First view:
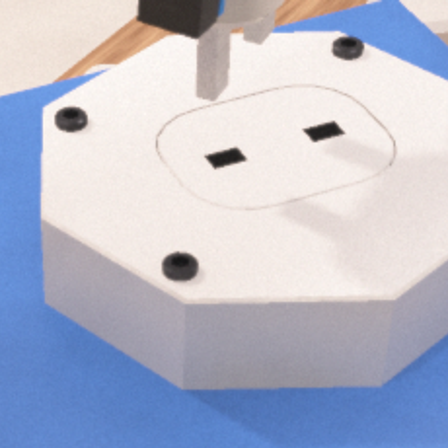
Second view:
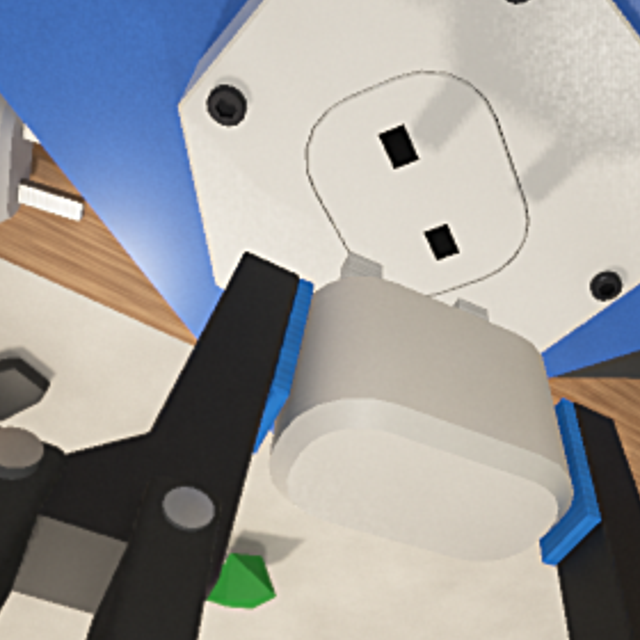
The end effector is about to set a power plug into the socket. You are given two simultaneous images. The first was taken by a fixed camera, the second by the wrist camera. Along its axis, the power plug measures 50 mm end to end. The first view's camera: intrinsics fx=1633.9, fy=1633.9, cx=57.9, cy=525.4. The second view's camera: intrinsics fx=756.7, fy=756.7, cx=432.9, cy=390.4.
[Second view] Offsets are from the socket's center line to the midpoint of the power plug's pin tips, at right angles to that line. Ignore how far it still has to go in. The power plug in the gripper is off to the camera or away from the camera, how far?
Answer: Away from the camera, 8.6 mm.

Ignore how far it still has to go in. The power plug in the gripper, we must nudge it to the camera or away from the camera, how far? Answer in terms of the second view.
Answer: To the camera, 8.6 mm.

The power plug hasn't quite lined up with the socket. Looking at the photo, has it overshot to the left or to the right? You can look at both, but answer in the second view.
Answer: It has overshot to the left.

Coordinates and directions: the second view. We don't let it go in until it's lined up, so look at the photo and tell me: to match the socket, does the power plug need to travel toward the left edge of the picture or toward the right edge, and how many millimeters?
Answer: Toward the right edge, 2.0 mm

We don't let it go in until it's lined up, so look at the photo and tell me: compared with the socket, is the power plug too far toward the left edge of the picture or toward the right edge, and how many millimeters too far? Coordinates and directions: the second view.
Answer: Toward the left edge, 2.0 mm

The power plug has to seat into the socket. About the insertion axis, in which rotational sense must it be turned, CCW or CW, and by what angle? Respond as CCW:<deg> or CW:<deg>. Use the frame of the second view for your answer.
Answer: CW:40
